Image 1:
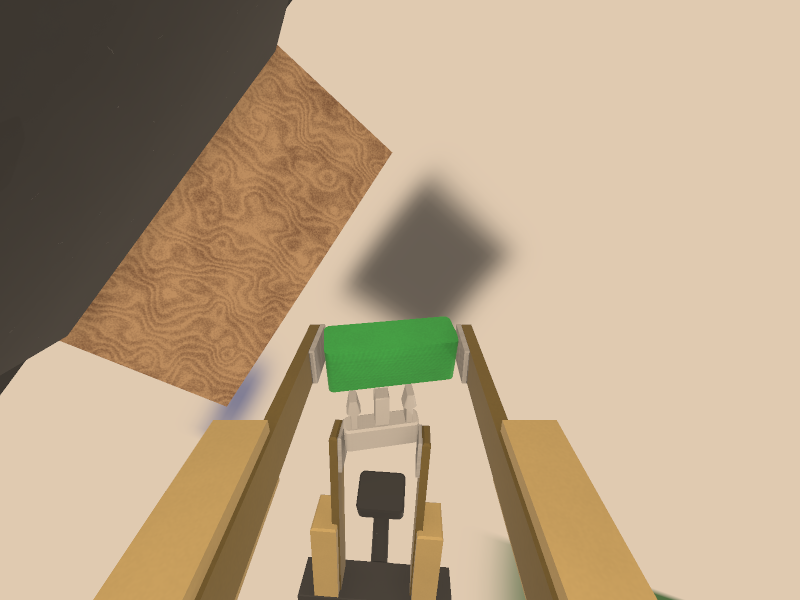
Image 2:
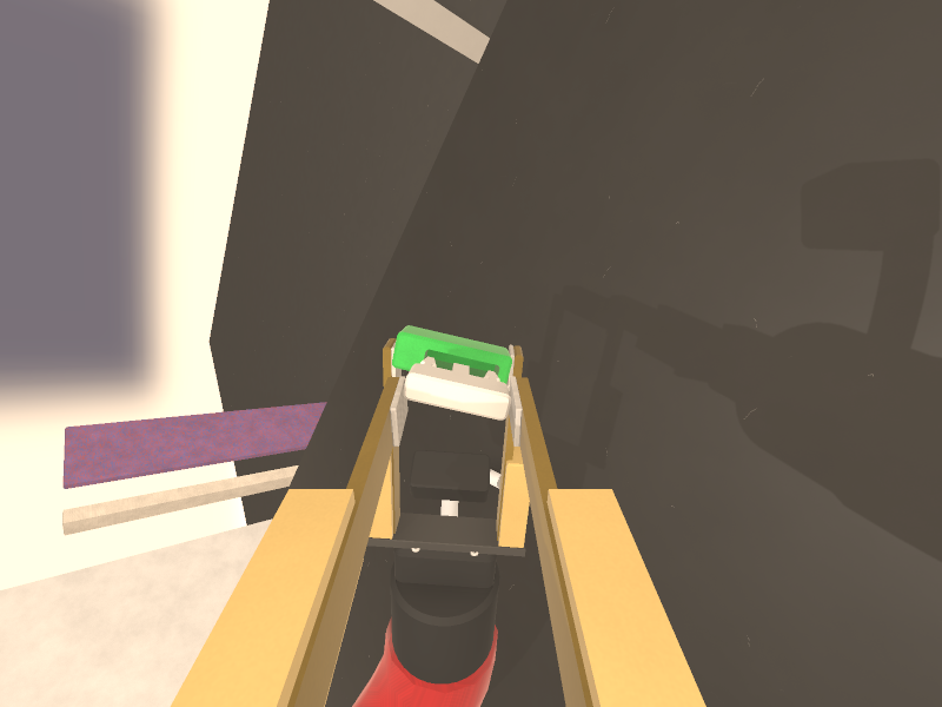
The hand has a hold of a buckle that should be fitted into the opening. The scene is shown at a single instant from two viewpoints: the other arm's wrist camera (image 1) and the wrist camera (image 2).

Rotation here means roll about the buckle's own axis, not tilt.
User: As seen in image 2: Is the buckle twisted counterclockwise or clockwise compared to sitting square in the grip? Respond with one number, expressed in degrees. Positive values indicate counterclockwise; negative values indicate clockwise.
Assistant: -13
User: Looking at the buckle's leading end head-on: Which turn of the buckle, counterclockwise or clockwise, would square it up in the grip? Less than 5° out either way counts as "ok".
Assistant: clockwise
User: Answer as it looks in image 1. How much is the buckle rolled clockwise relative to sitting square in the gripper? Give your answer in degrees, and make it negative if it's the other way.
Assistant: -13
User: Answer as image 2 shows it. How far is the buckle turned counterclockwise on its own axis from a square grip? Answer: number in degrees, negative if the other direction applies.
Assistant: -13
